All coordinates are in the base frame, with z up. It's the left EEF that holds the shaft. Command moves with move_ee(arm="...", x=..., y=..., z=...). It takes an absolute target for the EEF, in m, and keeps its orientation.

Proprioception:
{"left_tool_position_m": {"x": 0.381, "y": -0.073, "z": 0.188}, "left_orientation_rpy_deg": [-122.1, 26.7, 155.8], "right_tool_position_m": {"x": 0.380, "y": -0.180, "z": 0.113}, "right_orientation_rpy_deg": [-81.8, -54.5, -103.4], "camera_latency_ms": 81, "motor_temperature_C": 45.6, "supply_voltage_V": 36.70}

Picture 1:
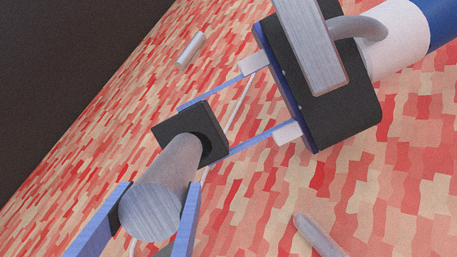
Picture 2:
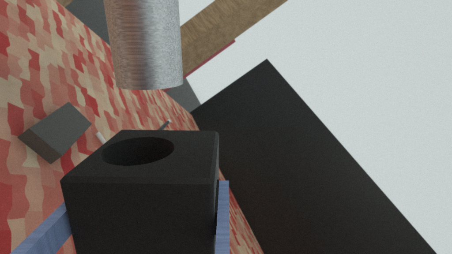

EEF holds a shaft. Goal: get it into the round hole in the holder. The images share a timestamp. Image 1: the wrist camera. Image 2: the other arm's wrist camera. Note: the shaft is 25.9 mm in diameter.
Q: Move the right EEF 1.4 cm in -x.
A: move_ee(arm="right", x=0.366, y=-0.180, z=0.113)
